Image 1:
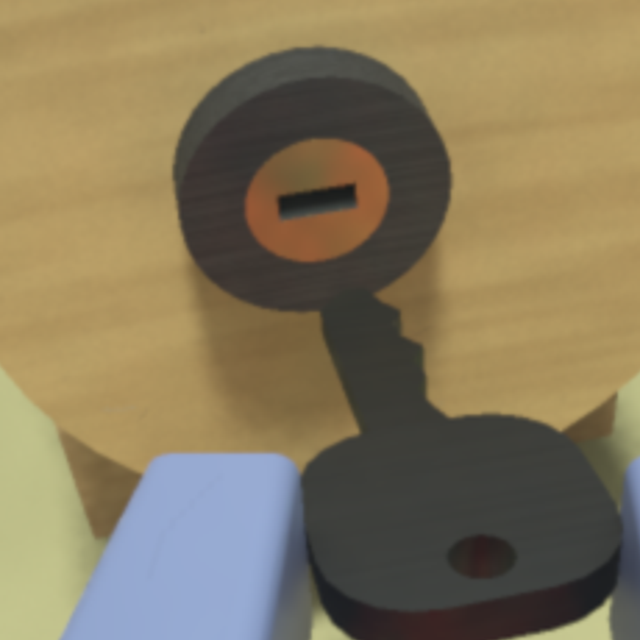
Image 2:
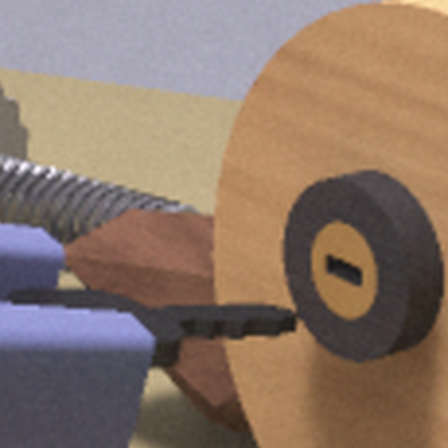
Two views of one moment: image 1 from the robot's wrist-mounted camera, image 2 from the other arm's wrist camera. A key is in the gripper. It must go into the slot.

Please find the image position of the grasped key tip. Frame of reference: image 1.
[354, 301]
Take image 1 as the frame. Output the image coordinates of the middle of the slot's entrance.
[317, 201]
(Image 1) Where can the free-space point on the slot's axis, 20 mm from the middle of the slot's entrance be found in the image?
[364, 341]
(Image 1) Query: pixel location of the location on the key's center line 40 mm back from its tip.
[495, 608]
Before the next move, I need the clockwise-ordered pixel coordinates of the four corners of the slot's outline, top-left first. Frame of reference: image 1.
[276, 195], [355, 182], [357, 207], [279, 221]
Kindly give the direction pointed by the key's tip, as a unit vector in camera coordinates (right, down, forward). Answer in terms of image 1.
[-0.26, -0.58, 0.77]
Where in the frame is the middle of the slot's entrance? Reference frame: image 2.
[343, 270]
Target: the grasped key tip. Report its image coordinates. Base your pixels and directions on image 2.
[292, 320]
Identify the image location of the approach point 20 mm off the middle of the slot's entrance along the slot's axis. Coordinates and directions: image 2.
[222, 301]
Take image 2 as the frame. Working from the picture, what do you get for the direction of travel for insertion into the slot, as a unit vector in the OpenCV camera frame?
[0.71, -0.13, 0.69]
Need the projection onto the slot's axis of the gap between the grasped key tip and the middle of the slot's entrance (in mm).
9 mm
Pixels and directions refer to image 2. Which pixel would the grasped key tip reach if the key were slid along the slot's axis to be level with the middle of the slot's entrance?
[347, 305]
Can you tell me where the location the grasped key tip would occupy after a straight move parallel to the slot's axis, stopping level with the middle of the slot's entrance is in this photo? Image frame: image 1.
[333, 241]
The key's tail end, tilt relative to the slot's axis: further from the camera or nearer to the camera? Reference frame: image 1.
Nearer
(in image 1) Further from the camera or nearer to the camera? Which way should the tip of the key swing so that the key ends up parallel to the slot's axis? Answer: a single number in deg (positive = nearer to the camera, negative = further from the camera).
11
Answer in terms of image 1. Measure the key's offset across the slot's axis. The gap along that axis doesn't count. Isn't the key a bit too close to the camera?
No
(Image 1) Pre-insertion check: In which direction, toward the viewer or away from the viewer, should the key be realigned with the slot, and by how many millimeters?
Toward the viewer, 5 mm
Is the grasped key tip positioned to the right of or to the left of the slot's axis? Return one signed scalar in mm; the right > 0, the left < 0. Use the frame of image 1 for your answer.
0
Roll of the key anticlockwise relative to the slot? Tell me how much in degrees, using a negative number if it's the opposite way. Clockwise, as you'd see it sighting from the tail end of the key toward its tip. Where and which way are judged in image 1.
-2
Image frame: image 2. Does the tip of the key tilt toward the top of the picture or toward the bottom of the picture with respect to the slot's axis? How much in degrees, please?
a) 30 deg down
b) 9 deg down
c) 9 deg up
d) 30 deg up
b
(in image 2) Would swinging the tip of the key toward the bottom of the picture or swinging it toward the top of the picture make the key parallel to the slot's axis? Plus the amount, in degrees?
Up, 9 deg
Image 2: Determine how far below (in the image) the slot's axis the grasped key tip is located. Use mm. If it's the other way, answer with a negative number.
4
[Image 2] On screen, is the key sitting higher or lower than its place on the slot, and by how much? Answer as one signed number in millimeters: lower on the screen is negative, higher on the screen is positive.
-4 mm
